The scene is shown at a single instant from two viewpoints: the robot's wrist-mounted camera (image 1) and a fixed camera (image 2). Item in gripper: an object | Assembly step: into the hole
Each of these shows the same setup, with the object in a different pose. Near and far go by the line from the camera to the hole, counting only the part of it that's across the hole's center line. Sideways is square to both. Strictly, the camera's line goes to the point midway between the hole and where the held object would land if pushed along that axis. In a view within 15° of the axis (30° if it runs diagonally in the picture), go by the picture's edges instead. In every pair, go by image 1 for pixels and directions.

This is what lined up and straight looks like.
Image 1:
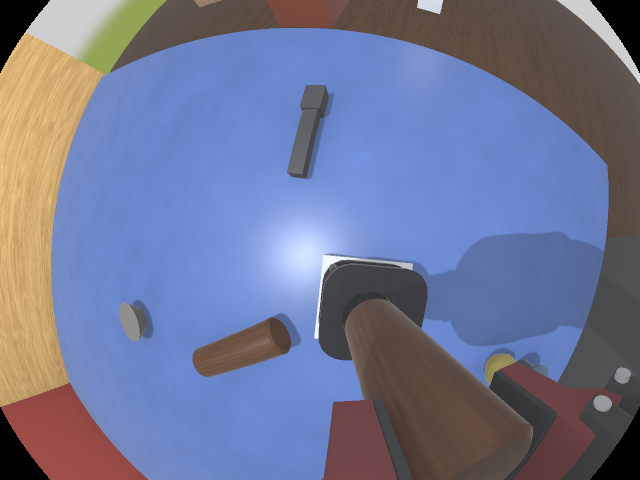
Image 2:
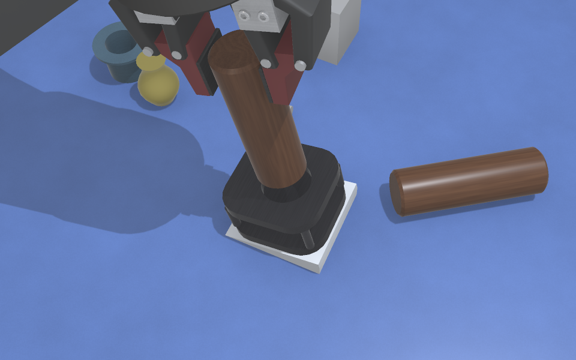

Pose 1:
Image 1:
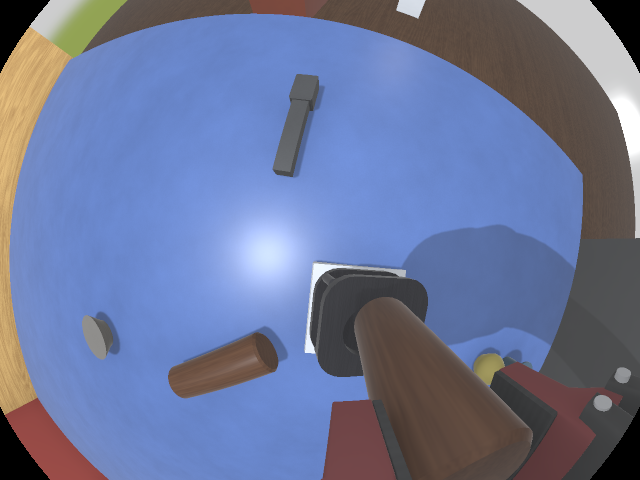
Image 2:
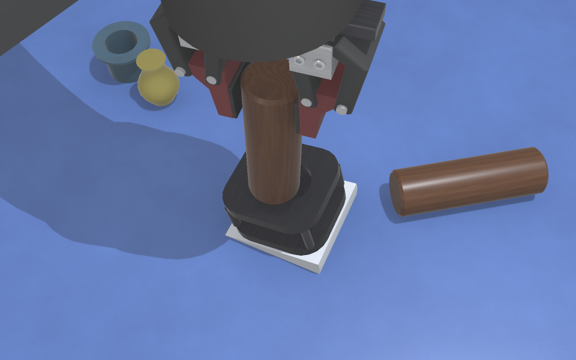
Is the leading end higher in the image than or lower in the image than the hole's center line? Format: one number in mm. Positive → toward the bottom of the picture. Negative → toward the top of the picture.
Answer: -7.0

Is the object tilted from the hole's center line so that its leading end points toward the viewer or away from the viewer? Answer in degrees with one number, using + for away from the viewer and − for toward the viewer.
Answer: 10

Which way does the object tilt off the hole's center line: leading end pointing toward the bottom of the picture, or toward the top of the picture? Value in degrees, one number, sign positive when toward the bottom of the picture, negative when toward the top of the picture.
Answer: -9

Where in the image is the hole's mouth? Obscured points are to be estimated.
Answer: (370, 331)

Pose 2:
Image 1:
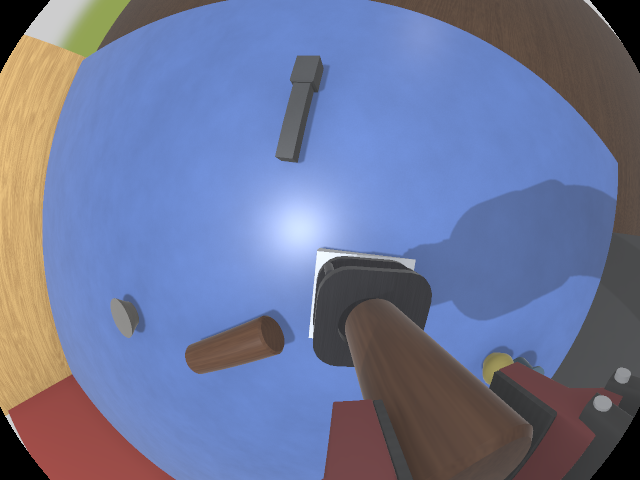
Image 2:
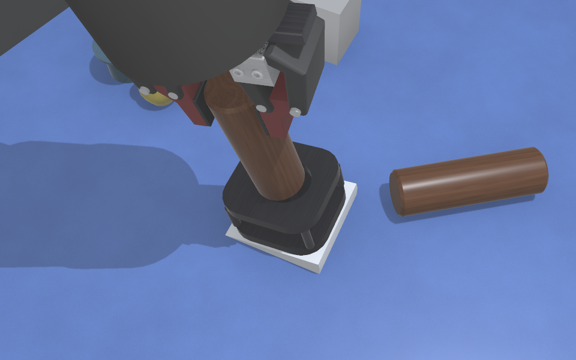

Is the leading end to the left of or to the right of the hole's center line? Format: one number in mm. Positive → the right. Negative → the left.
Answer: 2.7

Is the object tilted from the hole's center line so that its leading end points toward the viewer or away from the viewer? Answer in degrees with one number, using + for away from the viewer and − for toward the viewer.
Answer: 7

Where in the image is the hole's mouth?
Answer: (367, 324)

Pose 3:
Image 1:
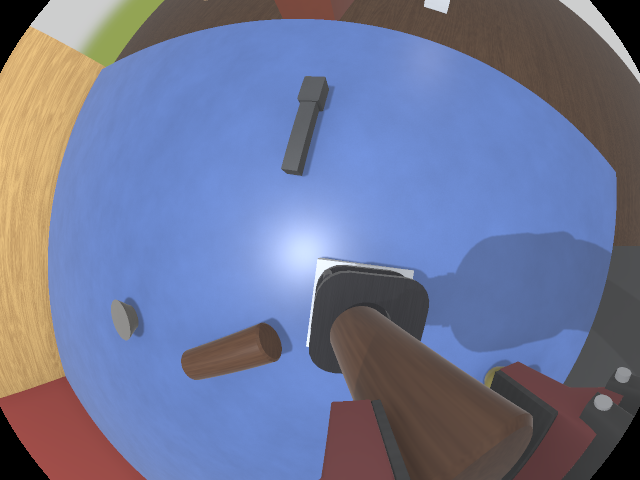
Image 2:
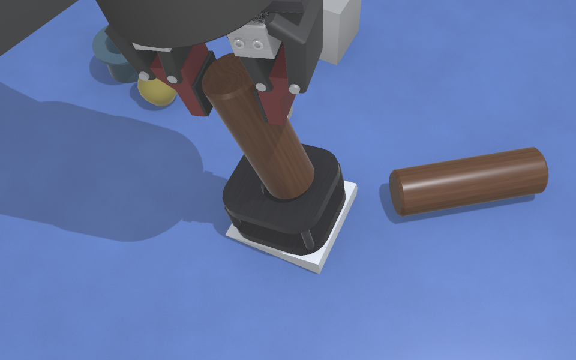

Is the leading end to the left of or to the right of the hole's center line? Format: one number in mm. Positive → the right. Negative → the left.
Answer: -3.1

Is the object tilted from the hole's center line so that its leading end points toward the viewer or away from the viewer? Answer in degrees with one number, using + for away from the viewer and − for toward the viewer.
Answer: 1

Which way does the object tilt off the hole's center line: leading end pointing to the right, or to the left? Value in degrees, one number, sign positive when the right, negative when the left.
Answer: -7

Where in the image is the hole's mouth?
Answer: (363, 329)

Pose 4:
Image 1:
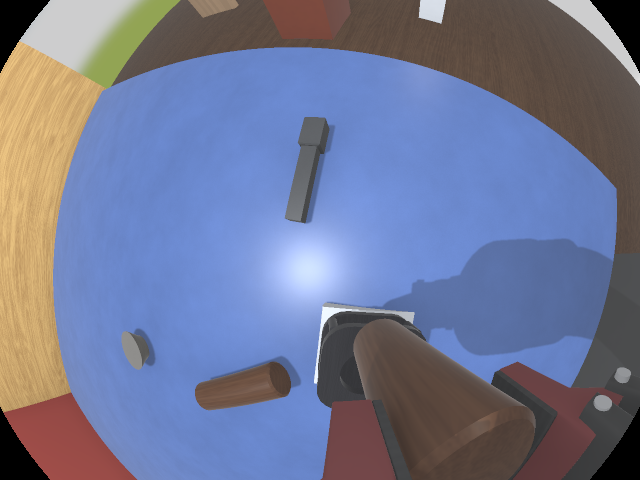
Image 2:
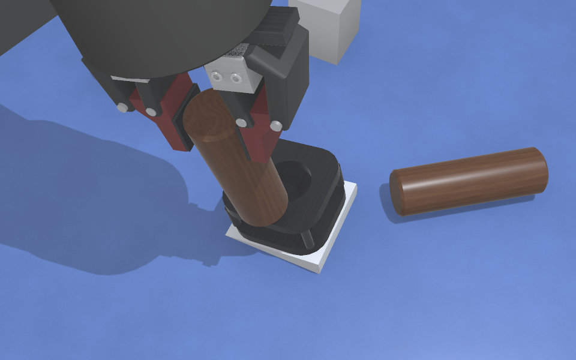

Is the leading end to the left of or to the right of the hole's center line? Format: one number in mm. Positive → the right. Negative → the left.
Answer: 13.2

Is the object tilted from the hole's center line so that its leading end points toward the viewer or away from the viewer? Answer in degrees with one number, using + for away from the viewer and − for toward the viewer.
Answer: 7

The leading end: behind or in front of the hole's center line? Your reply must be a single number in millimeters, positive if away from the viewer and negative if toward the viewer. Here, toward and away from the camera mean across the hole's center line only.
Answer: -15.9

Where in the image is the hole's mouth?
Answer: (366, 374)

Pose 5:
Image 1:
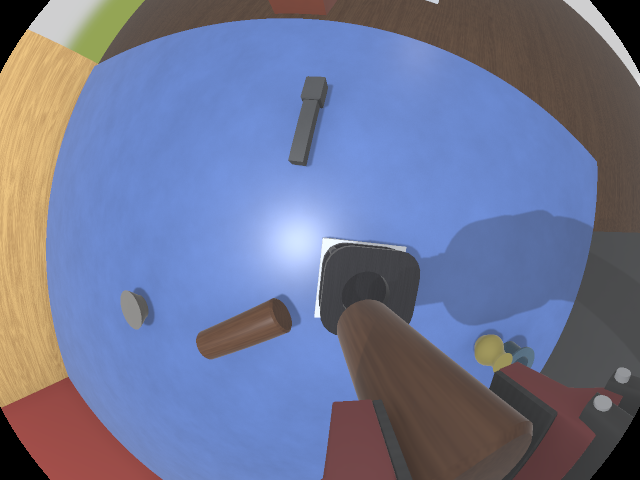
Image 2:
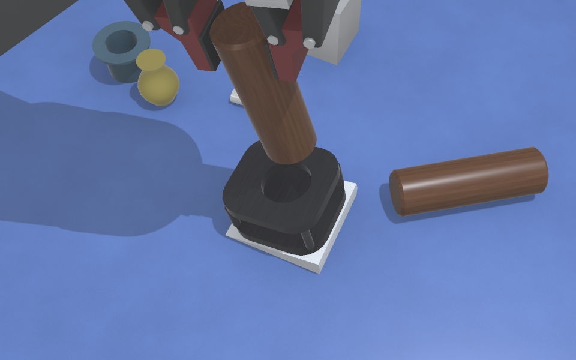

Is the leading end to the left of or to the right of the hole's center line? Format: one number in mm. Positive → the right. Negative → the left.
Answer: -6.0

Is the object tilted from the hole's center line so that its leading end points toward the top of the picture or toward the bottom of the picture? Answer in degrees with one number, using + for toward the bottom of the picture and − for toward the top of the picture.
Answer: 4

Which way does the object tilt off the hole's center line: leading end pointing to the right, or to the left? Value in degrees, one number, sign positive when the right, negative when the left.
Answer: -1

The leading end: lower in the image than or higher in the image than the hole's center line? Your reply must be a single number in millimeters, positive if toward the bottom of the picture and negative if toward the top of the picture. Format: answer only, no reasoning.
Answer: 7.9

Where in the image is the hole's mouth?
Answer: (366, 295)
